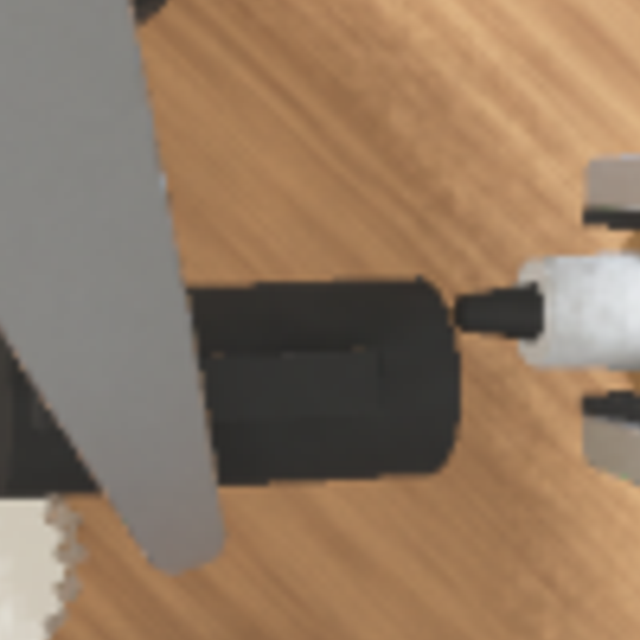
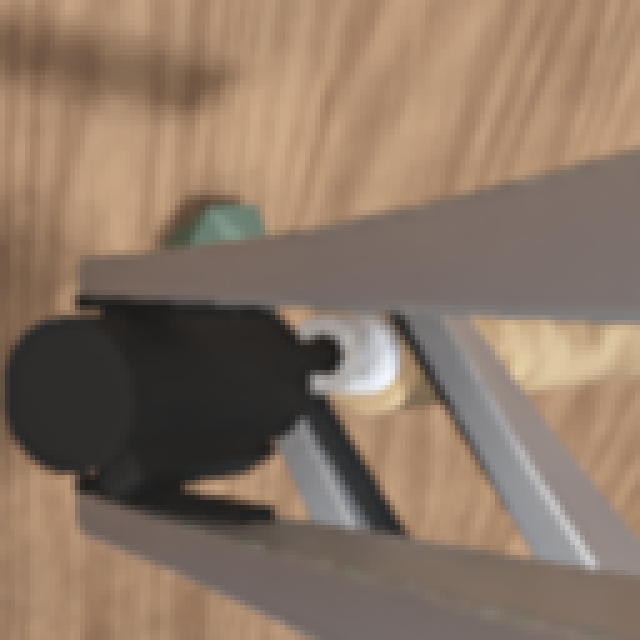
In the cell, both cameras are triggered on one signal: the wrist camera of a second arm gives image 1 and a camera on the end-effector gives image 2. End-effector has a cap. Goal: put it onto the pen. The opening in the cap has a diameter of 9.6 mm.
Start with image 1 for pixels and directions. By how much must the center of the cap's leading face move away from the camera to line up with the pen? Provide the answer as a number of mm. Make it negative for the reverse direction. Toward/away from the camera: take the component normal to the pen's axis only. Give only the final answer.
-0.7
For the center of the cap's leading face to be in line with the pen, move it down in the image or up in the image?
Up
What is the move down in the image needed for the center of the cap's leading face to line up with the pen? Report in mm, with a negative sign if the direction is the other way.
-4.2
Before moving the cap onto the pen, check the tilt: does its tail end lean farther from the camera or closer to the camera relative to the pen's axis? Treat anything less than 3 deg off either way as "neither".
neither
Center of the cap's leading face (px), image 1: [428, 375]
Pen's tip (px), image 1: [459, 312]
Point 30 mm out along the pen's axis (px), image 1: [25, 316]
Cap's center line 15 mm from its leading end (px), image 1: [214, 385]
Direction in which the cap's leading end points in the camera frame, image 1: [0.97, -0.02, 0.22]
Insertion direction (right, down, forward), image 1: [0.97, 0.01, 0.23]
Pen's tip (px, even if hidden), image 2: [297, 357]
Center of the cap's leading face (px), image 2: [249, 375]
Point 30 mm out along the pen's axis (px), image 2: [128, 372]
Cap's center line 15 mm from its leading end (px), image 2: [163, 385]
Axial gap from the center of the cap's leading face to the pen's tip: 2.1 mm
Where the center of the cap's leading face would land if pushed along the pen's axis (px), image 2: [260, 374]
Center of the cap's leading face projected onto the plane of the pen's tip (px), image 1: [456, 374]
